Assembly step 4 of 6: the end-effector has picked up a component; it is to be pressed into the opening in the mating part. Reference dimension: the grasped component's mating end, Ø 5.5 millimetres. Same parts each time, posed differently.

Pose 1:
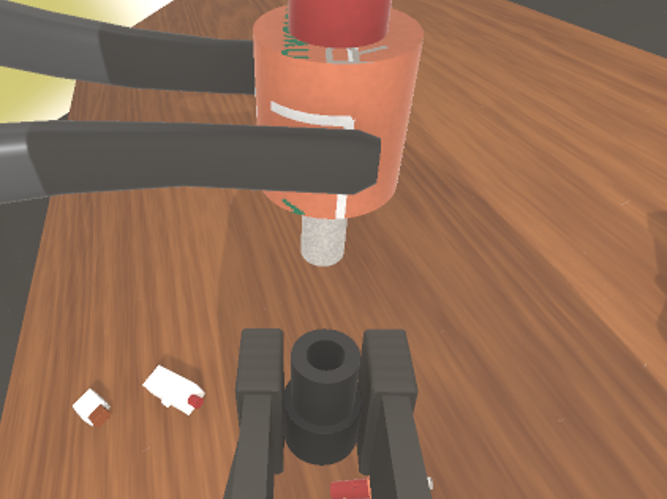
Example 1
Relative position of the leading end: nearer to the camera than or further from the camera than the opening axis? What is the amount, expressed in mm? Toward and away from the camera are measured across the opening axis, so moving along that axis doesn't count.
nearer, 1 mm
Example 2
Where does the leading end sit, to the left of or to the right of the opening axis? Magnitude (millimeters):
left, 1 mm
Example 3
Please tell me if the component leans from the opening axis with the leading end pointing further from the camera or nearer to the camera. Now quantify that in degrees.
further, 0.1 degrees
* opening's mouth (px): (325, 354)
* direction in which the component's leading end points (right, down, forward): [0.00, 0.68, 0.74]

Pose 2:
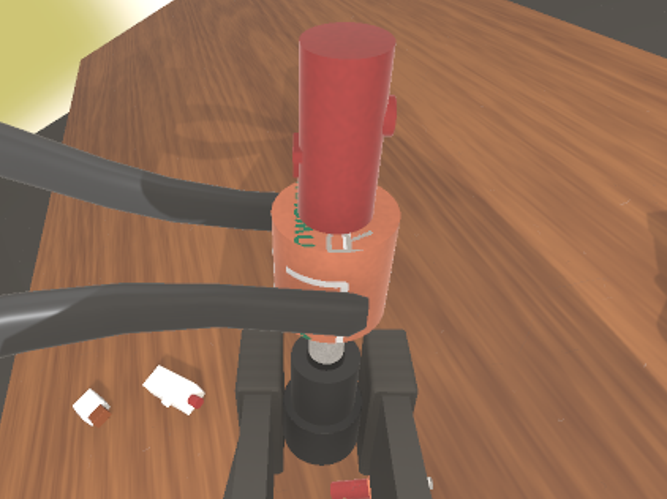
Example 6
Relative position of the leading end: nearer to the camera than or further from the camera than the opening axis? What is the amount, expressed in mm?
0 mm
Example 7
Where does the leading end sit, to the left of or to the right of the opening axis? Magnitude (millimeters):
0 mm
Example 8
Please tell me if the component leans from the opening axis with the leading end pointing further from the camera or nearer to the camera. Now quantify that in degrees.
0.0 degrees
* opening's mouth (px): (325, 354)
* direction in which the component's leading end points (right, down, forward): [0.01, 0.68, 0.73]
